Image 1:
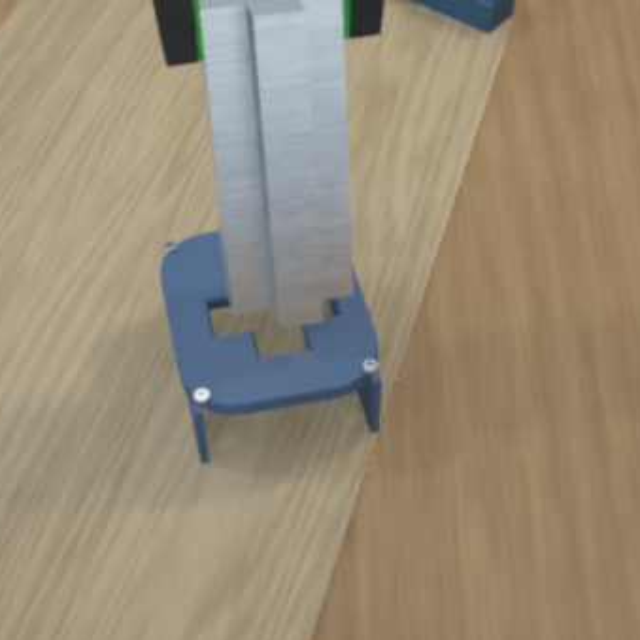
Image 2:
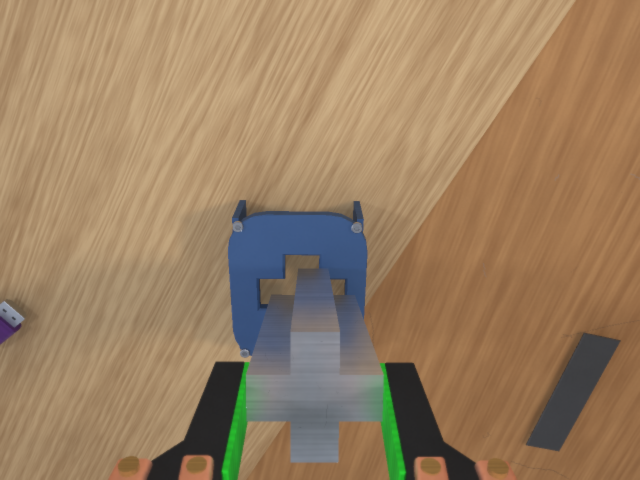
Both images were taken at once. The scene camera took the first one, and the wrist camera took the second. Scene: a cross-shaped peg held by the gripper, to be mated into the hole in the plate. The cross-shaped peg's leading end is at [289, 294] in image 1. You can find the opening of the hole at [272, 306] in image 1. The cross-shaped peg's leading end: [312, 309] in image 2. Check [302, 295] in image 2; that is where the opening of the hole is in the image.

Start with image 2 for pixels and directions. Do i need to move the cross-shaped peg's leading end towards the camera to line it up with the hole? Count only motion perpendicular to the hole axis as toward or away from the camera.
Yes

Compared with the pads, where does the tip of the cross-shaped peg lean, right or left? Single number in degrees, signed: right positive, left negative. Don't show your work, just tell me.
-1

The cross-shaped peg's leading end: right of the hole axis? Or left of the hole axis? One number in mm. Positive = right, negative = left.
5

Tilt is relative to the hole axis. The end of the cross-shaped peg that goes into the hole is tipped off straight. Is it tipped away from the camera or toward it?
away

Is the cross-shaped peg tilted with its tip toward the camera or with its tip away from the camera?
It's tilted 15° with its tip away from the camera.

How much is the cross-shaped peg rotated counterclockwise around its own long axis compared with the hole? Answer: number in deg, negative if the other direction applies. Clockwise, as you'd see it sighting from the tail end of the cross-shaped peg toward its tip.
0

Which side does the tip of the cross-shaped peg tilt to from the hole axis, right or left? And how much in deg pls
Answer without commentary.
0 deg
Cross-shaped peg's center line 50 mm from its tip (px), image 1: [278, 146]
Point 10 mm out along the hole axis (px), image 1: [271, 284]
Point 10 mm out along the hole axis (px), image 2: [301, 305]
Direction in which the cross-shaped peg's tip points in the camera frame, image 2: [-0.02, -0.13, 0.99]
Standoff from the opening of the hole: 8 mm
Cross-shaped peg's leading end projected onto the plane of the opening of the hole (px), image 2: [313, 301]
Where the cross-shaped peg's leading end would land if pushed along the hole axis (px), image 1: [290, 310]

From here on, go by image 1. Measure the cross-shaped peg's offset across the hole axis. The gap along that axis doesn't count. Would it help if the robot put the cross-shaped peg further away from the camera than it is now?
Yes

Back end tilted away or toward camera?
away

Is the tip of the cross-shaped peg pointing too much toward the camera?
Yes

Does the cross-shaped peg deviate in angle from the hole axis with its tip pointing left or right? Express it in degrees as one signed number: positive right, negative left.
2

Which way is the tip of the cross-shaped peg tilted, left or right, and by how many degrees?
Right, 2 degrees
